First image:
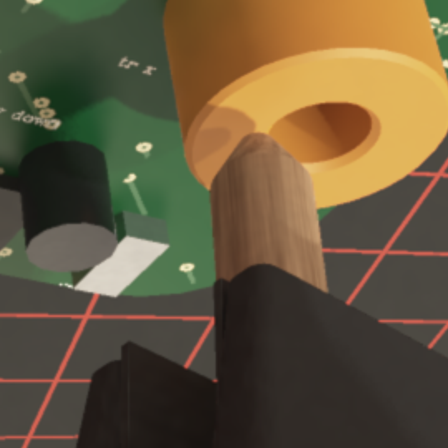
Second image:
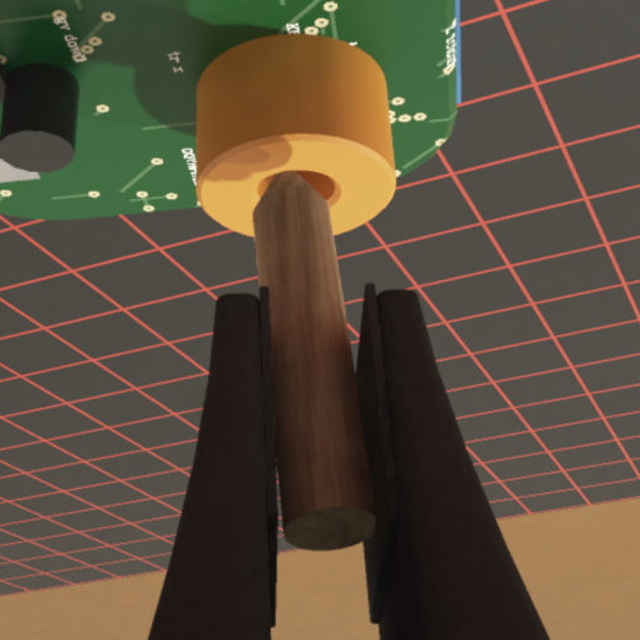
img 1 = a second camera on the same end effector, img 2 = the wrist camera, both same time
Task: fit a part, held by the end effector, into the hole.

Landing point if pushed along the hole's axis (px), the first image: (252, 122)
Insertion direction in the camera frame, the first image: [-0.16, -0.80, 0.57]
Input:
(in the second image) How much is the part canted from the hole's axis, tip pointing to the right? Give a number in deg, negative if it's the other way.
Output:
-4
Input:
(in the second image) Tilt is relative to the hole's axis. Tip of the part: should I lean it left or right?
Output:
Right.
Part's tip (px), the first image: (256, 144)
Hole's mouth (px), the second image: (296, 194)
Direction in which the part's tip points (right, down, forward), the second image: [-0.09, -0.73, 0.67]
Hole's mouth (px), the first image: (321, 138)
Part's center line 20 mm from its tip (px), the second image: (313, 391)
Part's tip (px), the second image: (286, 179)
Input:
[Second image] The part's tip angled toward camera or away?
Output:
away
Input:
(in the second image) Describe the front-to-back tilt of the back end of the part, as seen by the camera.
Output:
Leaning toward the camera
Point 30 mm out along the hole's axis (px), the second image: (313, 549)
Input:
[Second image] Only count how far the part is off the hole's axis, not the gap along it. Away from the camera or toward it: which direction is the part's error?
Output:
Toward the camera.
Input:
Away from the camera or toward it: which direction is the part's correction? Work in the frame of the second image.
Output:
Away from the camera.
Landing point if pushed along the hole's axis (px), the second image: (285, 162)
